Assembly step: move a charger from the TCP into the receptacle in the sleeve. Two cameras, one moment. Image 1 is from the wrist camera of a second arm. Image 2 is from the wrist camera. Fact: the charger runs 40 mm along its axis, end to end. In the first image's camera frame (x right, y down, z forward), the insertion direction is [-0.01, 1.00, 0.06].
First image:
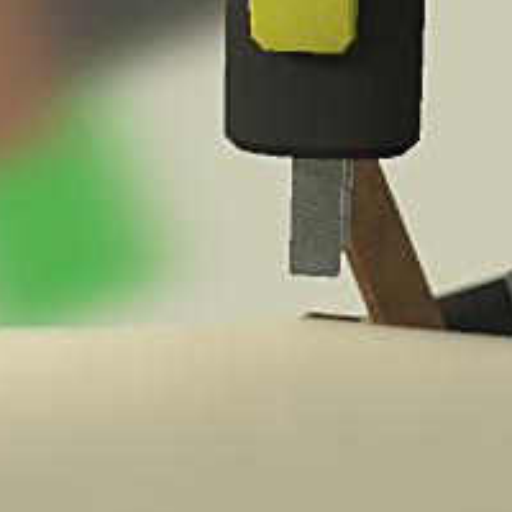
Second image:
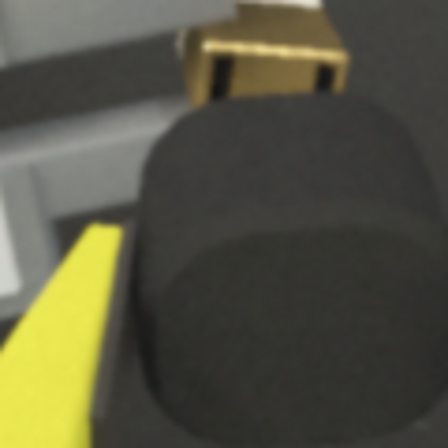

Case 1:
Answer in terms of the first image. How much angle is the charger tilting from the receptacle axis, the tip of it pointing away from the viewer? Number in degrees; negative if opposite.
3.8

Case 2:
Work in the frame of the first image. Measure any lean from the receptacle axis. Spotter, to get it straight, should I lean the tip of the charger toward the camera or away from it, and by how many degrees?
Toward the camera, 3.8°

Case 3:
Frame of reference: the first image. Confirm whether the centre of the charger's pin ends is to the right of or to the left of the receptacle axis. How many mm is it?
Left, 0.5 mm

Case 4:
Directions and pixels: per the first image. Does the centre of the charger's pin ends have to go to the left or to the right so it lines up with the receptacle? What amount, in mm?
Right, 0.5 mm

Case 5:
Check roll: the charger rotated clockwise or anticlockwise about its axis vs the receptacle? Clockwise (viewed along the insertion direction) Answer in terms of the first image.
Anticlockwise

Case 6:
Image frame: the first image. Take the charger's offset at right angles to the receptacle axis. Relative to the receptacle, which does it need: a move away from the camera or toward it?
away

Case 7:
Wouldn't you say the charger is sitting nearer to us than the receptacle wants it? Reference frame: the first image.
Yes

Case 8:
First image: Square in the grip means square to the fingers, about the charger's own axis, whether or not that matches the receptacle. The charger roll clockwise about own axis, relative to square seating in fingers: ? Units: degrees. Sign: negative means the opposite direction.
-2.3
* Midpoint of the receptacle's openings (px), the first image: [322, 329]
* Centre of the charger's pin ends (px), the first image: [320, 262]
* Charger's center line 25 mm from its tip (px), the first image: [326, 73]
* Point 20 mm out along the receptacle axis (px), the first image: [325, 184]
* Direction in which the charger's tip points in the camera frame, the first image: [-0.02, 0.99, 0.12]
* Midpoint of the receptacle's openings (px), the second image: [272, 88]
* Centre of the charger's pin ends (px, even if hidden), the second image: [268, 123]
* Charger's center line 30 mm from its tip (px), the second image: [295, 273]
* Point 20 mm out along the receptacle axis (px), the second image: [300, 165]
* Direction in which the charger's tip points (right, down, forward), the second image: [-0.08, -0.30, 0.95]
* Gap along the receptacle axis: 9.8 mm
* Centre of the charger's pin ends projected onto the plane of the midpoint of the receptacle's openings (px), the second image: [255, 88]
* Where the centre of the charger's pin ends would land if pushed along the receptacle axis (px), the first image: [318, 333]
